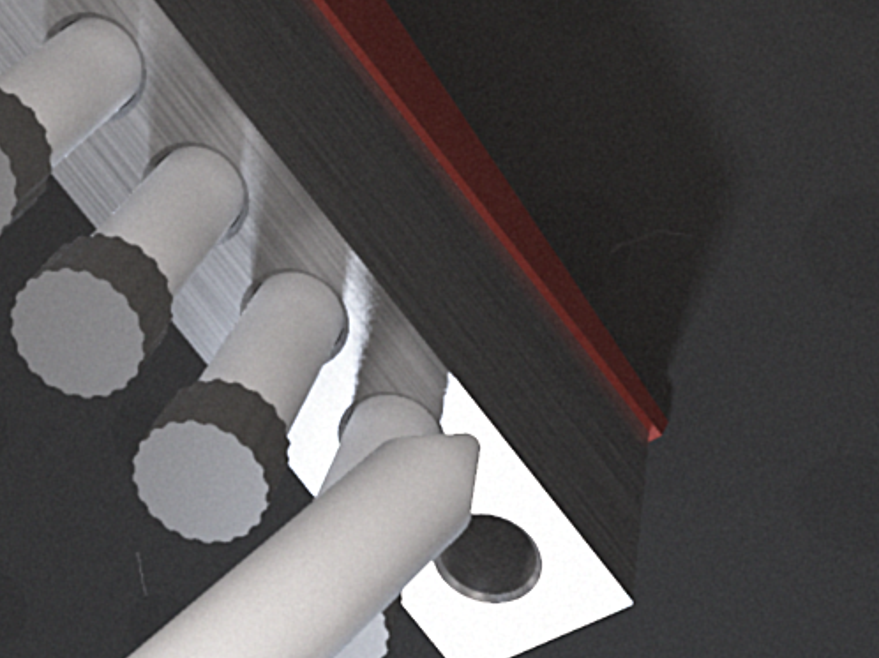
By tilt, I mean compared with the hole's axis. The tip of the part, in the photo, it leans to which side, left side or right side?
right
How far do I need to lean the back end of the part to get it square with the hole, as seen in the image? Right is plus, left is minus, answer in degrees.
18.7°
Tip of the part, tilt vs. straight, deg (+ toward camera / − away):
3.9°
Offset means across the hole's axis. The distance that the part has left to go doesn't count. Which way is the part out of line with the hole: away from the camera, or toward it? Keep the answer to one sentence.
It is out of line toward the camera.
